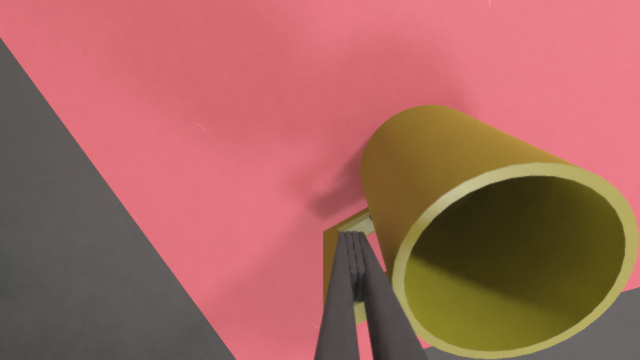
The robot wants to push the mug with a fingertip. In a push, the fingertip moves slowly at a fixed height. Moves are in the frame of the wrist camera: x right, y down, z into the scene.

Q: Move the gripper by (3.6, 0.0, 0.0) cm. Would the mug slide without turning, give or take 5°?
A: Yes

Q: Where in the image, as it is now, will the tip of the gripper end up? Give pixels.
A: (451, 243)

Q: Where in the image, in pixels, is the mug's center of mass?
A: (435, 206)

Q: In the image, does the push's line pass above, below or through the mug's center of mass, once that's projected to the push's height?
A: Through it

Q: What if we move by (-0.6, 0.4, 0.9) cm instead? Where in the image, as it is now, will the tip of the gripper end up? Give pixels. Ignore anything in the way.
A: (332, 251)

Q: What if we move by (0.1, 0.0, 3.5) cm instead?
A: (344, 229)

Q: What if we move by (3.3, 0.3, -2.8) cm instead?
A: (482, 275)
